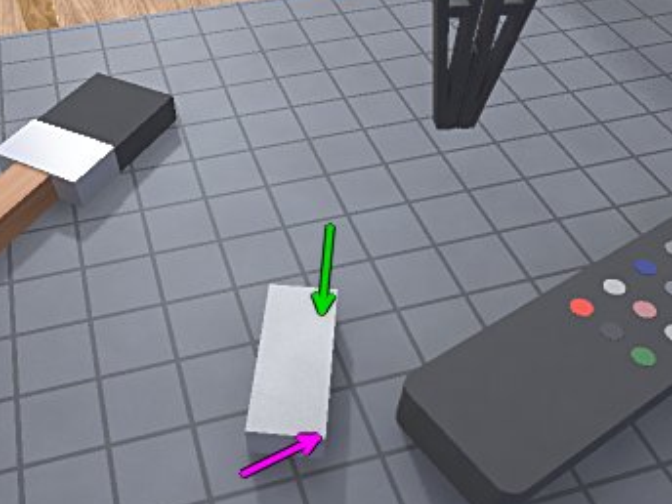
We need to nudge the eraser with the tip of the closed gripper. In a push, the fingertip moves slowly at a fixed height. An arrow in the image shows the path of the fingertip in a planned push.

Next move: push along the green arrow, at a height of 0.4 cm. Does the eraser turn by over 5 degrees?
No.
